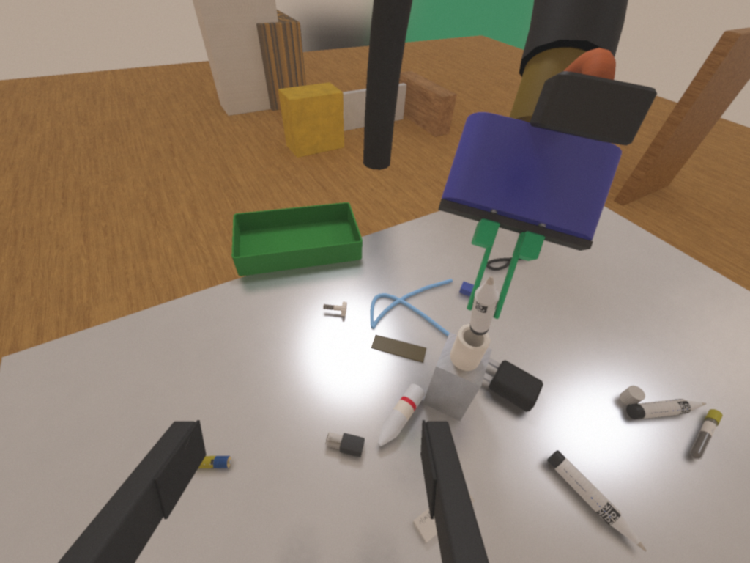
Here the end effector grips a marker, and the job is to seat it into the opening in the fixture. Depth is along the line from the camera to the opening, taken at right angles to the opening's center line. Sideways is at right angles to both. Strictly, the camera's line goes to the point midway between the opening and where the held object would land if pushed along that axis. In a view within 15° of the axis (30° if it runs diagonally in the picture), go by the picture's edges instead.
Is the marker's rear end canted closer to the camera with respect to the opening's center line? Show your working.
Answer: If it were straight, the marker would be seen about 40° from end-on
It's seen about 19° from end-on
Its rear end leans 40 - 19 = 21° closer to the camera, so its bottom points farther from the camera
Answer: Yes

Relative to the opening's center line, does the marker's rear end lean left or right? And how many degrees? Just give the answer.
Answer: Left, 4°
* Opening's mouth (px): (474, 336)
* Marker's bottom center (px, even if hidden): (479, 326)
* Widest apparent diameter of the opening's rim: 22 px
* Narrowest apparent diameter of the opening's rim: 17 px
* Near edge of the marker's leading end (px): (476, 334)
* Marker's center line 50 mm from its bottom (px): (484, 304)
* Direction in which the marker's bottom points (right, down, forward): [0.19, 0.43, 0.88]
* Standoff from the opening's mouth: 15.1 mm
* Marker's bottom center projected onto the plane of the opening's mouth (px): (474, 337)
